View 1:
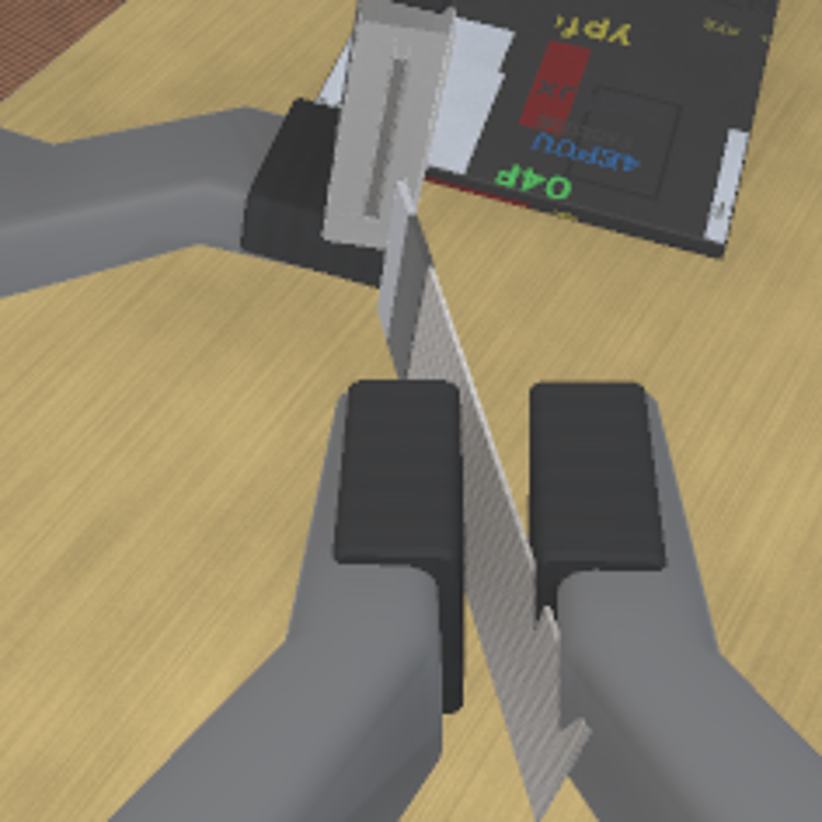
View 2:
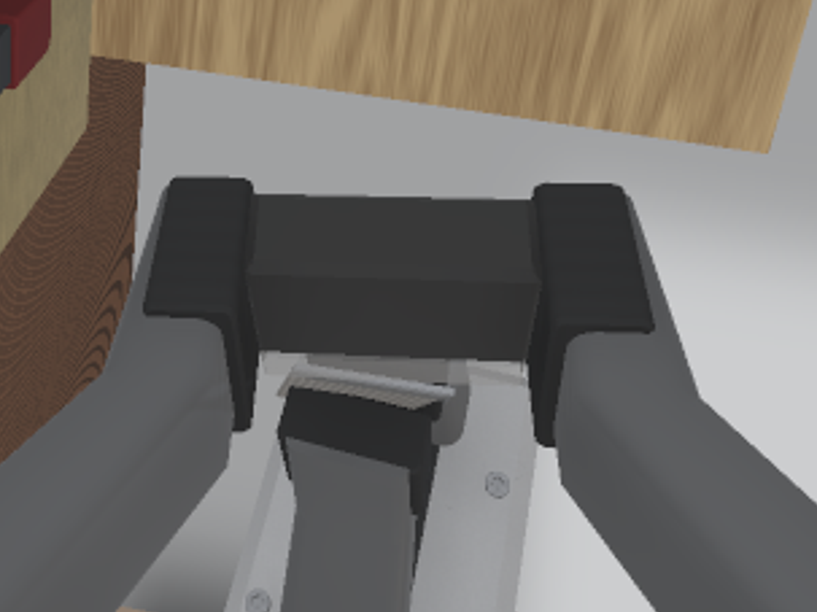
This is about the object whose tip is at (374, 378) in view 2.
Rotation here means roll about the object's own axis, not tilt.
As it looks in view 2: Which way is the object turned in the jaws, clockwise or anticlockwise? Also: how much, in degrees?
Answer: 10 degrees anticlockwise

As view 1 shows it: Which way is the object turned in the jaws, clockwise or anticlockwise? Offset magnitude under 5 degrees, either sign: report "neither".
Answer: clockwise
